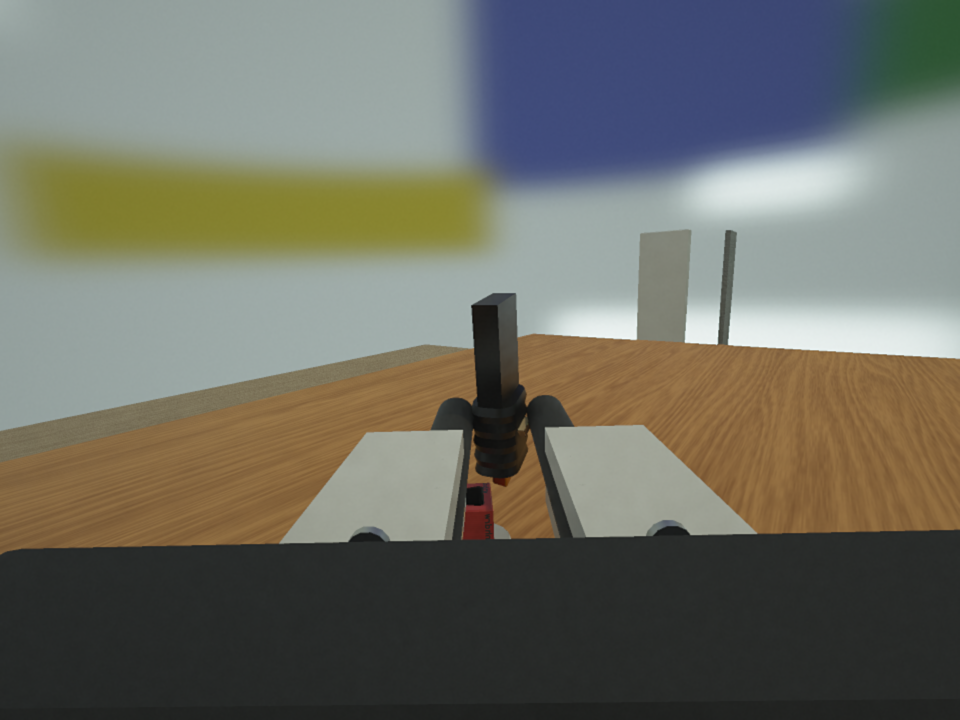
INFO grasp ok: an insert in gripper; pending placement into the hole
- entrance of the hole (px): [472, 495]
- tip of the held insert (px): [503, 477]
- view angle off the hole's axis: 62 degrees
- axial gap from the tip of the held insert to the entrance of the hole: 3.5 mm
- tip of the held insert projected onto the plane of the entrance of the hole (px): [503, 487]
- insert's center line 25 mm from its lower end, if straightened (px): [501, 401]
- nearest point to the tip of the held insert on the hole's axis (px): [471, 485]

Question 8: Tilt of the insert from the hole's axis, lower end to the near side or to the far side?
far side

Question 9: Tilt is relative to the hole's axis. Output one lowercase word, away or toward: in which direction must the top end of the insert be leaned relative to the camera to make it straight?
away

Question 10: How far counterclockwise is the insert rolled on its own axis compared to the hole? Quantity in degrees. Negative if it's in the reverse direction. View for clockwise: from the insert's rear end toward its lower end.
-20

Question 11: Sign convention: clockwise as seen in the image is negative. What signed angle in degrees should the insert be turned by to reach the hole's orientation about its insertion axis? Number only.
20

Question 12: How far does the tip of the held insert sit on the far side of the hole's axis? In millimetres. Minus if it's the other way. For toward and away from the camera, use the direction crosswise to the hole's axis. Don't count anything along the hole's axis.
+4.8

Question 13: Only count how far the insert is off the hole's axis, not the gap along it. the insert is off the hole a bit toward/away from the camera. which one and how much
away, 4.8 mm

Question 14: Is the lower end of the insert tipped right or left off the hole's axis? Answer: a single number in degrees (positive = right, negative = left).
+1
